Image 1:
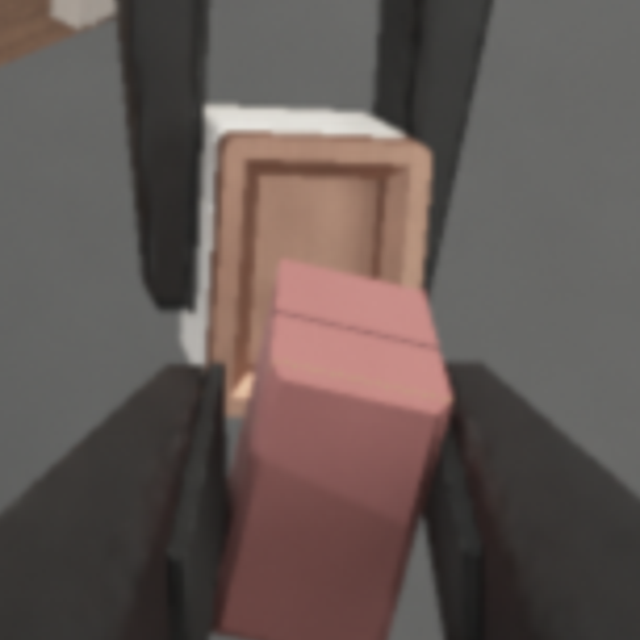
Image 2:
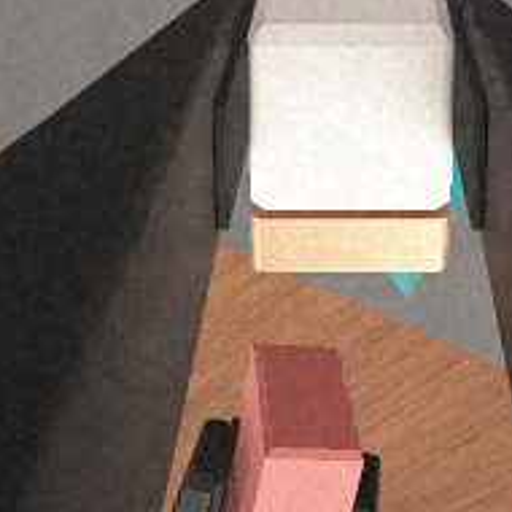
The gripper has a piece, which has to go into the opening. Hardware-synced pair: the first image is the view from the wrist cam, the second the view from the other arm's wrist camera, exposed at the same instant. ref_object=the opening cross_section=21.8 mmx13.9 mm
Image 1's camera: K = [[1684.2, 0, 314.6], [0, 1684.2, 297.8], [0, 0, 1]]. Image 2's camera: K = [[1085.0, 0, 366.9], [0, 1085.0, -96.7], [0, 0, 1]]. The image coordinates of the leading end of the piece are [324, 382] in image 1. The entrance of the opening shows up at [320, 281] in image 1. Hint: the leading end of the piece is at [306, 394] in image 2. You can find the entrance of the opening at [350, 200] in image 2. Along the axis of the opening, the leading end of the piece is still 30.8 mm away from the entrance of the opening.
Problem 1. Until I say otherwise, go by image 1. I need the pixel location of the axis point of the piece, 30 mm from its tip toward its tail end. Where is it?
[326, 502]
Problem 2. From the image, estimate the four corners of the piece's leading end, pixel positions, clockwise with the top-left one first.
[288, 268], [410, 296], [359, 493], [241, 467]
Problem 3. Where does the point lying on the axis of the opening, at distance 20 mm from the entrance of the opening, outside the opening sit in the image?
[362, 326]
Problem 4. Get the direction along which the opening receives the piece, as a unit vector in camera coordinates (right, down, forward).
[-0.20, -0.23, 0.95]
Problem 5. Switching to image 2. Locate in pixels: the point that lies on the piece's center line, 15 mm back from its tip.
[286, 482]
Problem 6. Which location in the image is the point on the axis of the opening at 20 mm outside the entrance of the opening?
[349, 337]
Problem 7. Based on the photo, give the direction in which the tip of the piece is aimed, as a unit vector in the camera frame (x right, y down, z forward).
[0.20, -0.94, -0.28]
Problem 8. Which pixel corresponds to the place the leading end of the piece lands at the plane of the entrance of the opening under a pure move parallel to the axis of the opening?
[305, 190]
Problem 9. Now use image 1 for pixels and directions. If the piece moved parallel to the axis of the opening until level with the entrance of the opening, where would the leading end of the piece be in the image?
[266, 302]
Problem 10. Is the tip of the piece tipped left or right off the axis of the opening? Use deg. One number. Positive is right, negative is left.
11
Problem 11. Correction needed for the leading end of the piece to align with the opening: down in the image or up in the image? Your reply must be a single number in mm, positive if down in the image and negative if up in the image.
-2
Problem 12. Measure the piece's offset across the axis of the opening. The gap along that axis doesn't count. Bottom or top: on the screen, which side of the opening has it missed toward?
bottom
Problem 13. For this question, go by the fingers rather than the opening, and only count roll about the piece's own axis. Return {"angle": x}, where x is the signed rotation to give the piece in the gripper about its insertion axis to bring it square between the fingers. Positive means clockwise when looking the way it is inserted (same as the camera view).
{"angle": -14}
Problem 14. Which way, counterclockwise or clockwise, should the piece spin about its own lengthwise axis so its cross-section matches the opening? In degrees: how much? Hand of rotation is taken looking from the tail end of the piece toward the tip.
counterclockwise, 9°
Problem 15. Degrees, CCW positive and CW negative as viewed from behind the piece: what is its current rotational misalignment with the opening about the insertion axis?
-9°
